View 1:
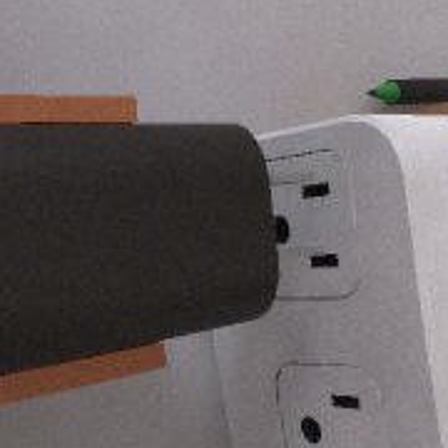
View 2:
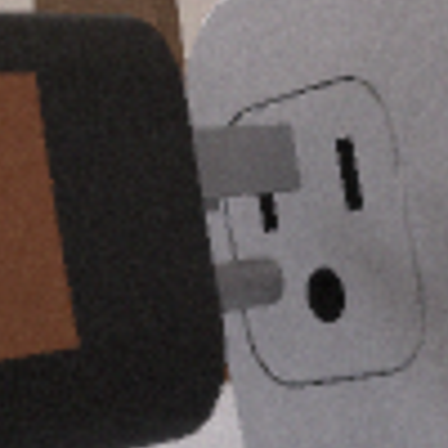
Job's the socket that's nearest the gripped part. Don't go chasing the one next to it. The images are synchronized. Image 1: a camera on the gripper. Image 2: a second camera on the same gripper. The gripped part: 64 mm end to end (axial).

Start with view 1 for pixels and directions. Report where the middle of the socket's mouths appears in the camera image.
[300, 227]

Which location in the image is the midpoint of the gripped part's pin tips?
[288, 216]

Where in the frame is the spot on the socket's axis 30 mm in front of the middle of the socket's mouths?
[166, 245]

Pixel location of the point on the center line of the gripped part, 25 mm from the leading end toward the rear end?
[174, 229]

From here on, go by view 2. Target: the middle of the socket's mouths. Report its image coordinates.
[315, 236]

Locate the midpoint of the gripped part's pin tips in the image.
[261, 221]

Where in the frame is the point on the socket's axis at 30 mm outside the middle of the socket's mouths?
[67, 265]

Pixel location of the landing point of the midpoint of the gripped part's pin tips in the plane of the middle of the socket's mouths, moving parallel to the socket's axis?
[295, 217]

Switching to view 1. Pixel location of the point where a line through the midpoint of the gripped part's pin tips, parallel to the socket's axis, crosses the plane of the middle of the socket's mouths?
[307, 213]

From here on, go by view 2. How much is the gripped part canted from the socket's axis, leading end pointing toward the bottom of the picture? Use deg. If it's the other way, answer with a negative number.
0

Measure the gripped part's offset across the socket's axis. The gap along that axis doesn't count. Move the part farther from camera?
No

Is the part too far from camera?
Yes

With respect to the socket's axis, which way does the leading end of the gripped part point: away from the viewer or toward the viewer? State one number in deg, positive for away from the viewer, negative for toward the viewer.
0
